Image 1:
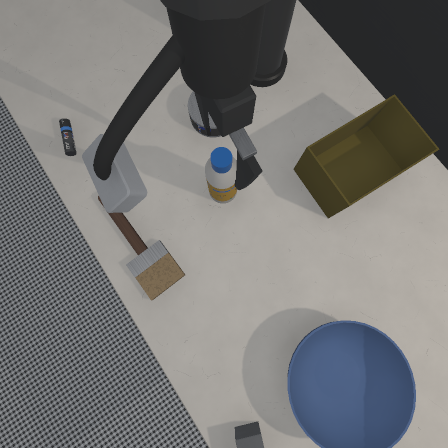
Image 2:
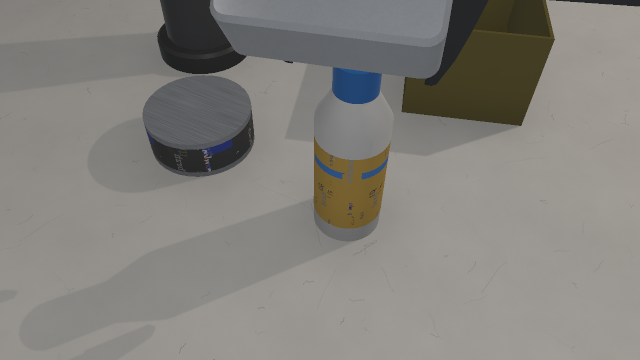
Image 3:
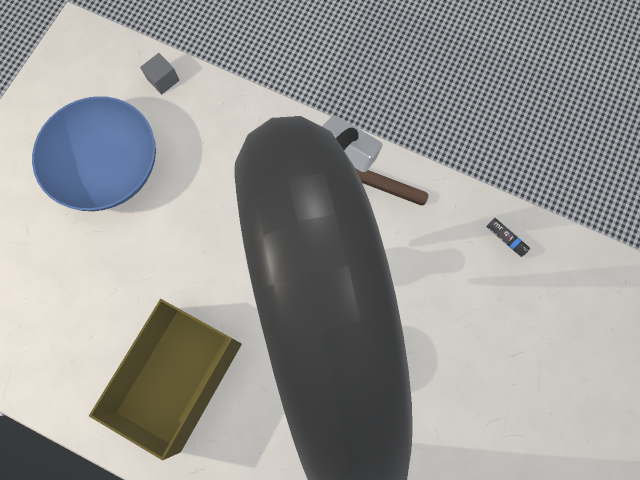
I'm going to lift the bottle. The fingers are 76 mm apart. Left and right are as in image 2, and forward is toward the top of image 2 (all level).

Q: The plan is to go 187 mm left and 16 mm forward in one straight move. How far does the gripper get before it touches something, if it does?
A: About 25 mm
